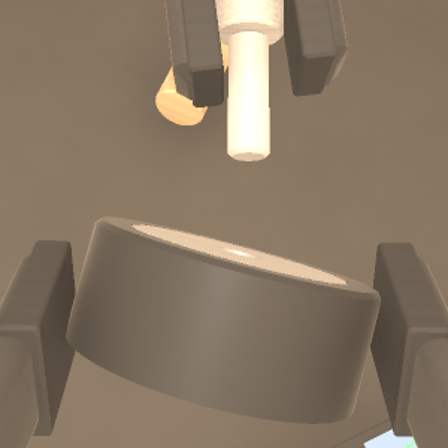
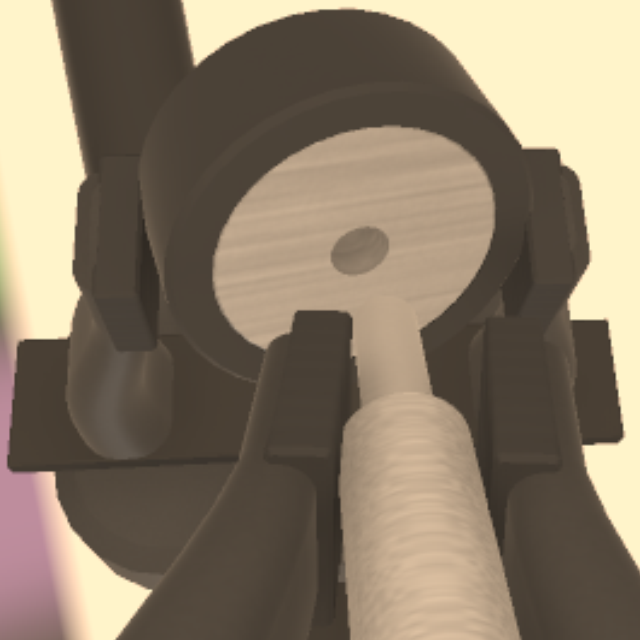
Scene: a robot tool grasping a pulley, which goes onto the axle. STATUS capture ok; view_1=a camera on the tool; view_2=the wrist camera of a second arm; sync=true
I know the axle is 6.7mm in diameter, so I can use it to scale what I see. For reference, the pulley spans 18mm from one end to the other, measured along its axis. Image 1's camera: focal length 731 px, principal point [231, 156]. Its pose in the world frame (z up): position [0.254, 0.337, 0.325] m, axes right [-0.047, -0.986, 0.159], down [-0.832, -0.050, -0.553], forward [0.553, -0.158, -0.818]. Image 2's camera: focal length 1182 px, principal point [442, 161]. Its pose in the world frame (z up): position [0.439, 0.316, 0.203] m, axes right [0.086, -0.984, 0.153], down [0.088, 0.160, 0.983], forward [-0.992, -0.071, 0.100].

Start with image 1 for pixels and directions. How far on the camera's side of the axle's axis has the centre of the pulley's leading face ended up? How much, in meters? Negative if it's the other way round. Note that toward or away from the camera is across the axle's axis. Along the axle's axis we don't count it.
0.000
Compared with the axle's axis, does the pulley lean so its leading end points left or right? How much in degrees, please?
Right, 15°
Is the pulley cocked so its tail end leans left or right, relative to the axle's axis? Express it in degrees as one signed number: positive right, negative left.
-15
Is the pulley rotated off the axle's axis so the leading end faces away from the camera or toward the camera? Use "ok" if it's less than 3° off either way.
Toward
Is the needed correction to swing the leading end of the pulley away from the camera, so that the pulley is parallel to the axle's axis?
Yes
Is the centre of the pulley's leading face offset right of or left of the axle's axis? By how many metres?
Left, 0.001 m
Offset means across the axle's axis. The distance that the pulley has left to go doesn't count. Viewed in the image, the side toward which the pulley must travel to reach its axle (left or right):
Right
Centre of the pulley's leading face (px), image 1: [239, 252]
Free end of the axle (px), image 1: [248, 156]
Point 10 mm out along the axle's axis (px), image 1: [248, 218]
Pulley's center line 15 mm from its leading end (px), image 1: [214, 348]
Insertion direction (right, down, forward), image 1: [0.00, -0.97, 0.25]
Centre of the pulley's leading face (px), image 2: [360, 251]
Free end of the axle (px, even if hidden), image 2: [384, 319]
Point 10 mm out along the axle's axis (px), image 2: [376, 272]
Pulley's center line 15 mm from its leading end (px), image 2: [323, 177]
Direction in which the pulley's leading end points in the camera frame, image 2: [0.36, 0.56, -0.75]
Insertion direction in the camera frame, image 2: [0.13, 0.41, -0.91]
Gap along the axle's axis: 0.015 m
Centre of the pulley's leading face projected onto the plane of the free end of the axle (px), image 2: [369, 321]
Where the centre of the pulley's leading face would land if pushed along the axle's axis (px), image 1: [239, 156]
